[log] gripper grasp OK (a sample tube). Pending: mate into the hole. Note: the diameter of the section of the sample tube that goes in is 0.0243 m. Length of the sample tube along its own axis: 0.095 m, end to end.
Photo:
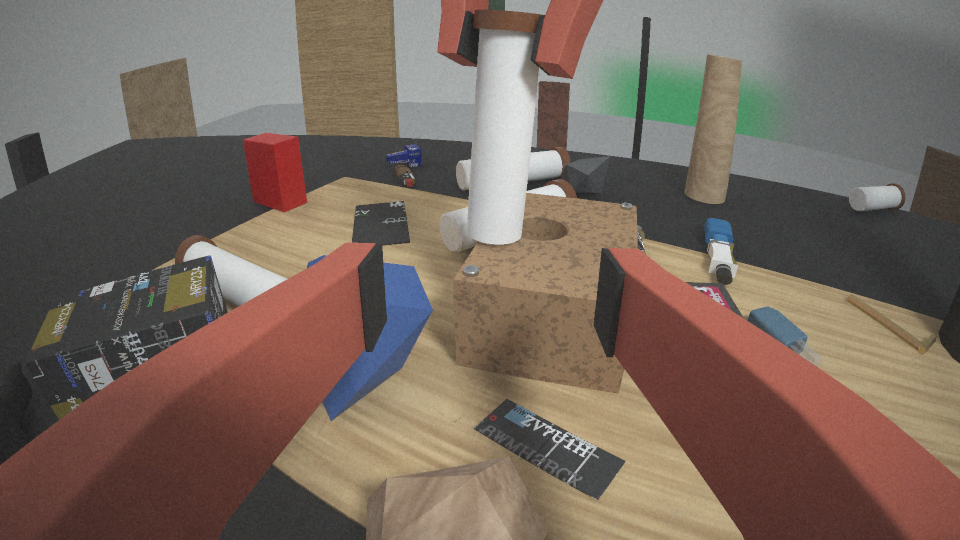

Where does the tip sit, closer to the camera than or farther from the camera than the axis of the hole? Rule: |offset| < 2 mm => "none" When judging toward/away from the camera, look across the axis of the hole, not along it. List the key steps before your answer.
Tip at (493, 234), hole at (539, 227)
Gap along the axis ≈ 0.9 mm
Pushed straight in, it lands at (493, 236)
Its miss has a component of 10.9 px closer to the camera
Scale that way ≈ 0.93 px/mm
Offset = 10.9 / 0.93 = 11.7 mm
Answer: Closer
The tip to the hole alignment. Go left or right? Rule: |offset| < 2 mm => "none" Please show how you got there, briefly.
Tip at (493, 234), hole at (539, 227)
Gap along the axis ≈ 0.9 mm
Pushed straight in, it lands at (493, 236)
Its miss has a component of 44.8 px left
Scale that way ≈ 2.21 px/mm
Offset = 44.8 / 2.21 = 20.3 mm
Answer: Right
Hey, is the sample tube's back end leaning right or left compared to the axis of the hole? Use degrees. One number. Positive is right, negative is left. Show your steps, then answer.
Tip at (493, 234)
50 mm back along its center line: (503, 122)
If it were straight, that would be at (494, 122)
The difference has a component of 8.4 px right
At about 2.48 px/mm, that's 8.4 / 2.48 = 3.4 mm
Its back end leans asin(3.4 / 50) = 4° that way, so its tip points left
Answer: 4
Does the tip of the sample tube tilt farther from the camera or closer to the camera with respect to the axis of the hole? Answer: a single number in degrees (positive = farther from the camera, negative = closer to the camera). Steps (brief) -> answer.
If it were straight, the sample tube would be seen about 65° from end-on
It's seen about 66° from end-on
Its back end leans 66 - 65 = 1° farther from the camera, so its tip points closer to the camera
Answer: -1
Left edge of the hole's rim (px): (510, 226)
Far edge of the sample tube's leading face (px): (495, 224)
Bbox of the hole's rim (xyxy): [510, 215, 567, 239]
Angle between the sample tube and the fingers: 17°
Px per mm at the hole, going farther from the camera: 0.9
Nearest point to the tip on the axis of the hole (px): (539, 225)
